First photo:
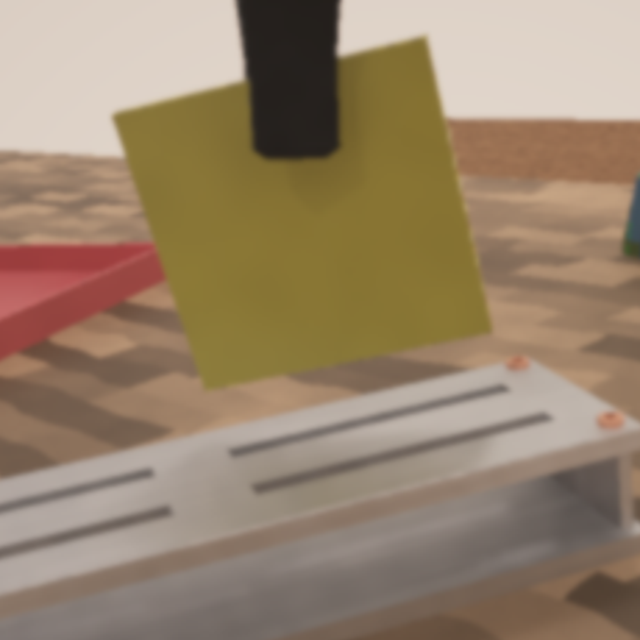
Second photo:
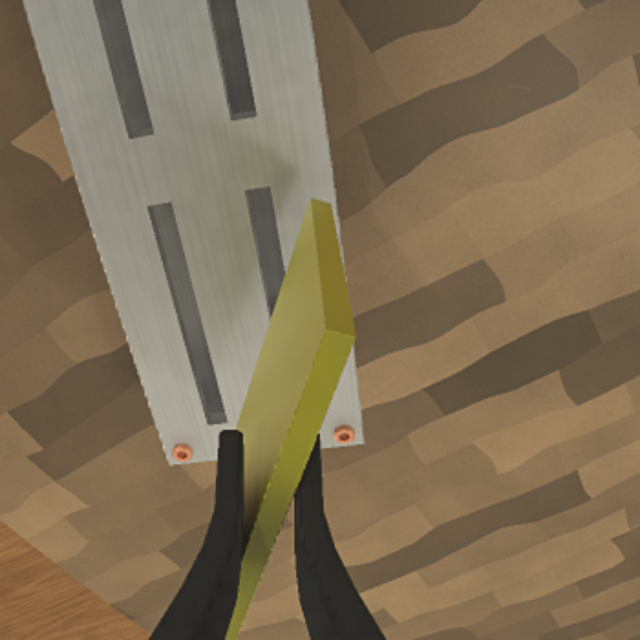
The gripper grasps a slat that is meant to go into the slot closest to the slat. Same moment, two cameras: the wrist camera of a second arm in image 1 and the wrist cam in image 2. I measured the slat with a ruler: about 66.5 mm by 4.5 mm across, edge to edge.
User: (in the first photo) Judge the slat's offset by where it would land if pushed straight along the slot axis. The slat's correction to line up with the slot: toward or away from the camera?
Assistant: Away

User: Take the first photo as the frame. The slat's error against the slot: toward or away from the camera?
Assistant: Toward

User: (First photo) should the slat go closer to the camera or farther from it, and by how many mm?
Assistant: farther from the camera, 1 mm

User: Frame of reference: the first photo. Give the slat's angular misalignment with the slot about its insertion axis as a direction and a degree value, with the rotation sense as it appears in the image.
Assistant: clockwise 25 deg

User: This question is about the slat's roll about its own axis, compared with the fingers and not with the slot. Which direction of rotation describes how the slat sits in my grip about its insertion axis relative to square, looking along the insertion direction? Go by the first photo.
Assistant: Clockwise

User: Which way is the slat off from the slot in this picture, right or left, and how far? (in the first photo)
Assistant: Left, 4 mm

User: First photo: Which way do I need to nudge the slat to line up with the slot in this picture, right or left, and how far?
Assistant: Right, 4 mm

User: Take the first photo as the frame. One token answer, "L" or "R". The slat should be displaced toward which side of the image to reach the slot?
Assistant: R

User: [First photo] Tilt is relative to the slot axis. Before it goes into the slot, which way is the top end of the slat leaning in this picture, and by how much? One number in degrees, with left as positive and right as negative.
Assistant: 7°

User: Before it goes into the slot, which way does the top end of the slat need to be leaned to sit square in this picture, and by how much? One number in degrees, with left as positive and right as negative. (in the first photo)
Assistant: -7°
